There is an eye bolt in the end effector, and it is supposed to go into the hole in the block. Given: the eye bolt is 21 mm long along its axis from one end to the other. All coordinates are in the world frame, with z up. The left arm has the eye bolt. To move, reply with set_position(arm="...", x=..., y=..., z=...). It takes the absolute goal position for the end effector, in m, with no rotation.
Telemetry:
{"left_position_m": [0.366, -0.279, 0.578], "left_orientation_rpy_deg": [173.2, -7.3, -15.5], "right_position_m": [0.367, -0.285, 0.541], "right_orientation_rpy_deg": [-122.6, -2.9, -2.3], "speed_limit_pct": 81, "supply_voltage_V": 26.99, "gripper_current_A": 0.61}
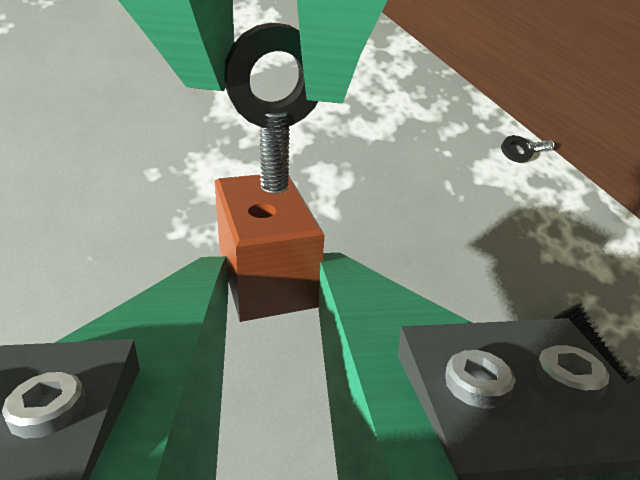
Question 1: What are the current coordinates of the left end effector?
[0.366, -0.279, 0.578]
